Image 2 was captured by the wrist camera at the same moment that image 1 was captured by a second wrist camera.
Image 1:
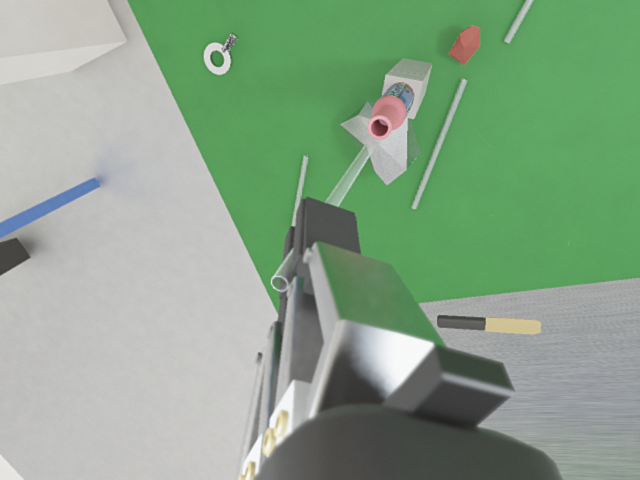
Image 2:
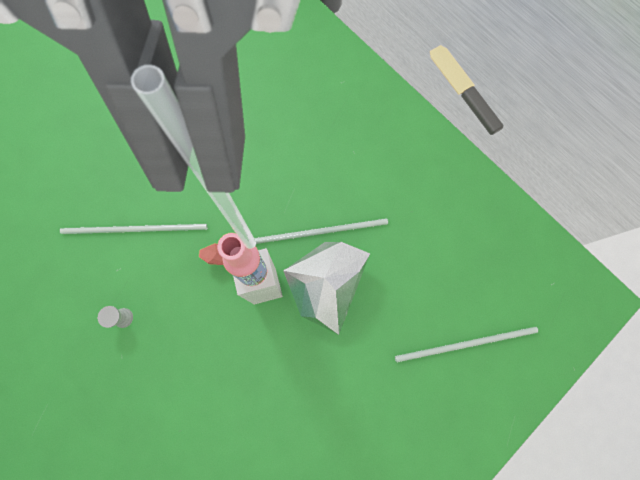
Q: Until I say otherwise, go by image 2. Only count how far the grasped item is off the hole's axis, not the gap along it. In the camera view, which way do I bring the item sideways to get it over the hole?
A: To the left
